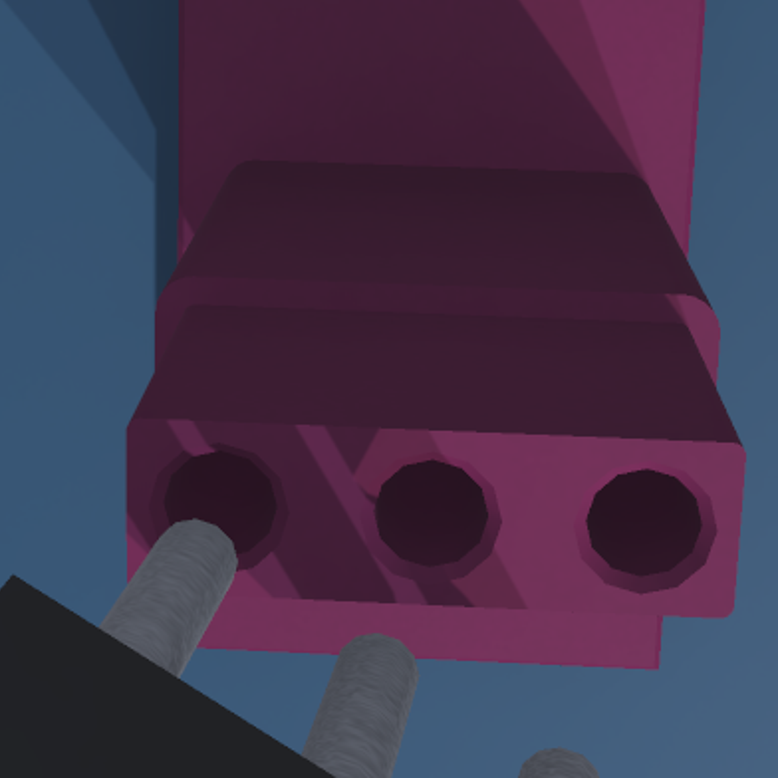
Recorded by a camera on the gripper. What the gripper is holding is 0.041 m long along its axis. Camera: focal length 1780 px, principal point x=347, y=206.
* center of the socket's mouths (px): x=430, y=518
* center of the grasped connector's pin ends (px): x=377, y=671
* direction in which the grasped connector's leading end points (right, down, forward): [0.17, -0.22, 0.96]
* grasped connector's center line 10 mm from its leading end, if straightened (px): x=370, y=766
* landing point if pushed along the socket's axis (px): x=378, y=654
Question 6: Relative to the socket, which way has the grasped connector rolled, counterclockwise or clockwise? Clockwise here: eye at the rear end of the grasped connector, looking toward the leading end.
clockwise
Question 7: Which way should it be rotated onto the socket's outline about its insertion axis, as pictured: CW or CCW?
CCW
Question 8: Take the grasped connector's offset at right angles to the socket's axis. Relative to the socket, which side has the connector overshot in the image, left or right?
Left
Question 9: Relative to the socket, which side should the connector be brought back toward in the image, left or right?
Right
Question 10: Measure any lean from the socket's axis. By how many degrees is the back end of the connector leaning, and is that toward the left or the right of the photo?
7°, toward the left.
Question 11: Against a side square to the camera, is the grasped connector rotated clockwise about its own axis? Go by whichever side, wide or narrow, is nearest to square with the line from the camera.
yes
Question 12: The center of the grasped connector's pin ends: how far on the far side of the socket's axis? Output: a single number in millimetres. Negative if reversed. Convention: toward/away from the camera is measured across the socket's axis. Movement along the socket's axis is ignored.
8.5
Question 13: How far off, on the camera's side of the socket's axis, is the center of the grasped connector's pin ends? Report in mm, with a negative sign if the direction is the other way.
-8.5
